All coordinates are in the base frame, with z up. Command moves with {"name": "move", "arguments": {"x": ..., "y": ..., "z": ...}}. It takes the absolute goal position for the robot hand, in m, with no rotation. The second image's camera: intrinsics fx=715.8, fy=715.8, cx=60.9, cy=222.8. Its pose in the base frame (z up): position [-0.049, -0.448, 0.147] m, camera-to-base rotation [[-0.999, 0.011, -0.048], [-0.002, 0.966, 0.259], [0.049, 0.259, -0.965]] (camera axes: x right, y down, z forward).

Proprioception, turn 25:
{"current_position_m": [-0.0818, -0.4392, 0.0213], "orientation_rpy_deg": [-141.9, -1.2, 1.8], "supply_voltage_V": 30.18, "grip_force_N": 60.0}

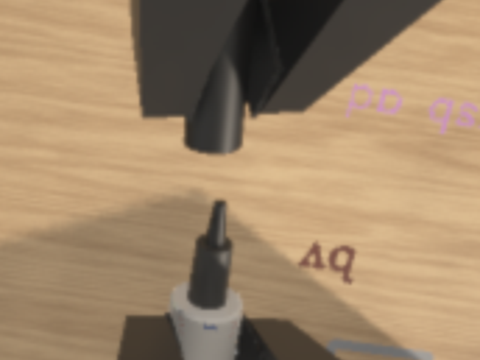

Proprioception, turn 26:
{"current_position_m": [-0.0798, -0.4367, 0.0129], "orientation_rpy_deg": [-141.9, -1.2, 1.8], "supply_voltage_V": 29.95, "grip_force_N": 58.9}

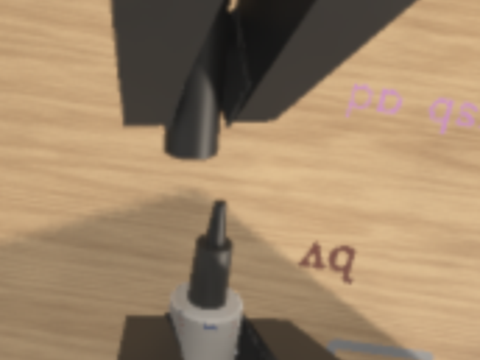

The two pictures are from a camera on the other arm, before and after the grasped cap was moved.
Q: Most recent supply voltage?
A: 29.95 V
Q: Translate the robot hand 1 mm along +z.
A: {"name": "move", "arguments": {"x": -0.0798, "y": -0.4367, "z": 0.0139}}
